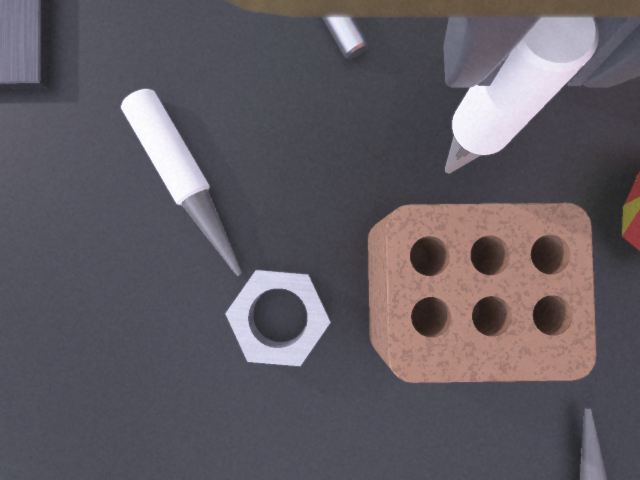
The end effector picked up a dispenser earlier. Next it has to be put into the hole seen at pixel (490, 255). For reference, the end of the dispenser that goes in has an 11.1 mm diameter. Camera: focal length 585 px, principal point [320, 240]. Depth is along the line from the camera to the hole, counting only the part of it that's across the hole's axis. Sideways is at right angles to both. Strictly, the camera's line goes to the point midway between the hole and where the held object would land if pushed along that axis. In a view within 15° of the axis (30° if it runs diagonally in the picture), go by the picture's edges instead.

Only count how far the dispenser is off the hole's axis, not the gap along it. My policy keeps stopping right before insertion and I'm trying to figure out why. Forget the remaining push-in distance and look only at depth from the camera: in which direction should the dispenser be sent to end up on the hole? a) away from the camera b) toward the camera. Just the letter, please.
a
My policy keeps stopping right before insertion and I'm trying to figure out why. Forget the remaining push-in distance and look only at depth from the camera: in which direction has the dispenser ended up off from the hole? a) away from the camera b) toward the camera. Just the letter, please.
b
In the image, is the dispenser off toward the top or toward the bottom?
Top
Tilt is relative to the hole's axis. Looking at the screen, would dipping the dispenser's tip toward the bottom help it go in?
No
